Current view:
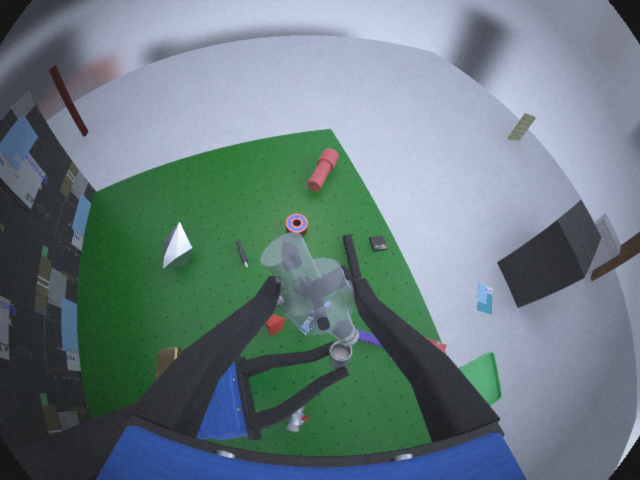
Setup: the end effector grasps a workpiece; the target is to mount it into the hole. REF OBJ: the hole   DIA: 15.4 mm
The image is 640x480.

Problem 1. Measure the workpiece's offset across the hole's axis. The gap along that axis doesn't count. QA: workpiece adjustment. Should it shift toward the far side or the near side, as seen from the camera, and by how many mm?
Far side, 3.2 mm
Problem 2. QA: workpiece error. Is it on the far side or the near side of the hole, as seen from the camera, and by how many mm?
Near side, 3.2 mm
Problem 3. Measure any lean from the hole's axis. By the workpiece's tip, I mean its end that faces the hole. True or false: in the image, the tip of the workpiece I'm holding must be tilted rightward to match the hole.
False
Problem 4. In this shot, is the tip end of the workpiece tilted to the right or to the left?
It's tilted to the right.
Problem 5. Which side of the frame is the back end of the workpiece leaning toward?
Left
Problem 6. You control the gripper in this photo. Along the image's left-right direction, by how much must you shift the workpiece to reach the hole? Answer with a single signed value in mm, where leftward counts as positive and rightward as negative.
+3.9 mm
